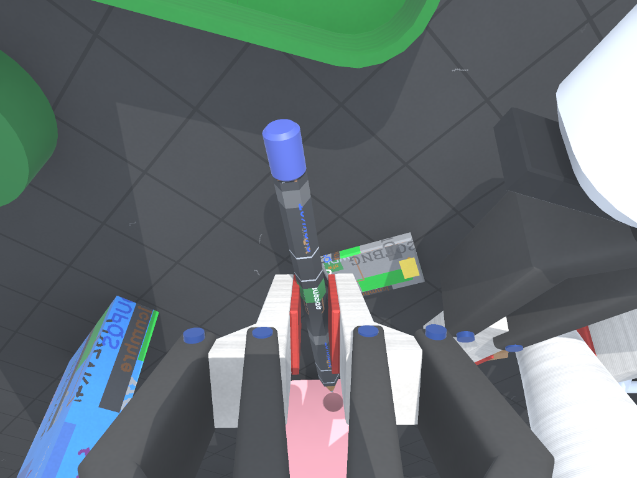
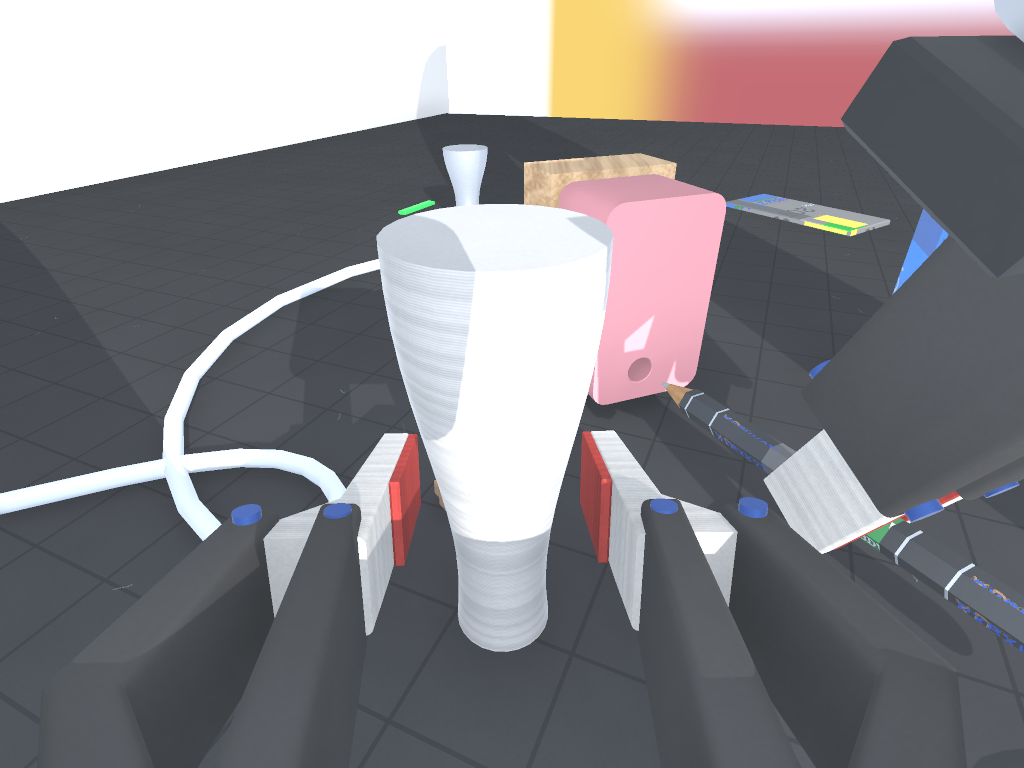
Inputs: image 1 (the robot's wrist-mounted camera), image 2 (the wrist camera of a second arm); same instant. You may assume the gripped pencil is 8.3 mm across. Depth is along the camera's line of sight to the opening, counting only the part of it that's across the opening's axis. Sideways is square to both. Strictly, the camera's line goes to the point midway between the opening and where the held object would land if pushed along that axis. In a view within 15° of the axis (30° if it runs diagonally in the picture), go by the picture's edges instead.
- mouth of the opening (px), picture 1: x=333, y=401
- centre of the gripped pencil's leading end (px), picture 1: x=331, y=391
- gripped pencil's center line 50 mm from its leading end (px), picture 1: x=318, y=322
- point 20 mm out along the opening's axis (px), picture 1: x=333, y=378
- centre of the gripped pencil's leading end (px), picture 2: x=663, y=383
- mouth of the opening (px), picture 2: x=640, y=370
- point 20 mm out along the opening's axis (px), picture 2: x=676, y=400
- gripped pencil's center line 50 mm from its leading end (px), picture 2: x=799, y=474
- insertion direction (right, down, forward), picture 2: [-0.35, -0.48, 0.81]
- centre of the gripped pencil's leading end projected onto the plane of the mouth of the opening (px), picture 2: x=642, y=366
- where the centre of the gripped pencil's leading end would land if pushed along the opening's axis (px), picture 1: x=331, y=404
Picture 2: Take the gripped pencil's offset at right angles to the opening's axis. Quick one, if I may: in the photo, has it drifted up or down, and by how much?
Up, 1 mm
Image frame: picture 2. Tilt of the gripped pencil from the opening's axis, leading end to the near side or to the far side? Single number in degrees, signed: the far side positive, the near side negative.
-3
